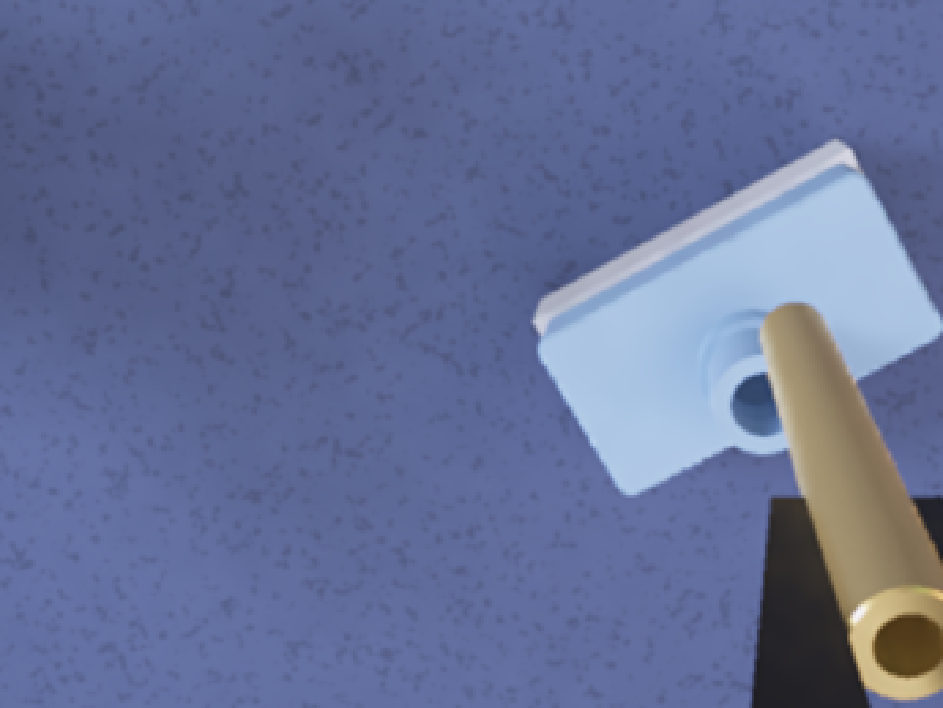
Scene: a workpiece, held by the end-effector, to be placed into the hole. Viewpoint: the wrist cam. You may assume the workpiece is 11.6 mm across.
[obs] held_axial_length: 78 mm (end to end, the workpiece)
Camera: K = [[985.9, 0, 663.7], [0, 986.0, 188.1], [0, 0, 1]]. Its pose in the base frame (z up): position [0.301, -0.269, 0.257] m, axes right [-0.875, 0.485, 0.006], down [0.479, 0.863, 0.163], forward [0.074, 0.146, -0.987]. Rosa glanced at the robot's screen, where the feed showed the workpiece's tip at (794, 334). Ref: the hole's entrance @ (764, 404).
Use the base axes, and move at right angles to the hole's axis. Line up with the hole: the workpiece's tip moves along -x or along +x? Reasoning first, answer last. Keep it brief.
Move right ≈ -9.5 mm, along [-0.99, 0.17, 0.00]
Move to the far side ≈ 24.6 mm, along [0.17, 0.99, 0.00]
x: -9.5 × -0.99 + 24.6 × 0.17 = 13.6 mm
Final answer: +x
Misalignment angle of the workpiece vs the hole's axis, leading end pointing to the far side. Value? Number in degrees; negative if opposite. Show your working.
If it were straight, the workpiece would be seen about 19° from end-on
It's seen about 22° from end-on
Its tail end leans 22 - 19 = 3° to the far side, so its leading end points to the near side
Final answer: -3
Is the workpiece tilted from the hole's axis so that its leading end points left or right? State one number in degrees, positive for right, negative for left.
1
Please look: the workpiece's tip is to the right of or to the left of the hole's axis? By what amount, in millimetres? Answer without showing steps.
9.5 mm right
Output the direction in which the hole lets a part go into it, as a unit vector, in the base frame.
[0.00, 0.00, -1.00]
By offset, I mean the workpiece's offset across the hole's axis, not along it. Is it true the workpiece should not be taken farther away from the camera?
No
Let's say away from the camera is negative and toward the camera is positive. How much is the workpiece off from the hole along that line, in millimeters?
+24.6 mm
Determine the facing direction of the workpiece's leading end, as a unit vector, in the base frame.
[-0.03, -0.04, -1.00]
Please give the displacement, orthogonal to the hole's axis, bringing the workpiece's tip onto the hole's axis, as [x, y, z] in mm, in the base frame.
[13.5, 22.6, 0.0]
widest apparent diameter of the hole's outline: 68 px
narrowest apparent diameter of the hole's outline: 64 px
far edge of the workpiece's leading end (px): (804, 365)
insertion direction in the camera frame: [-0.01, -0.16, 0.99]
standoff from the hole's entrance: 35.1 mm
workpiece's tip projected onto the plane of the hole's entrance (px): (770, 281)
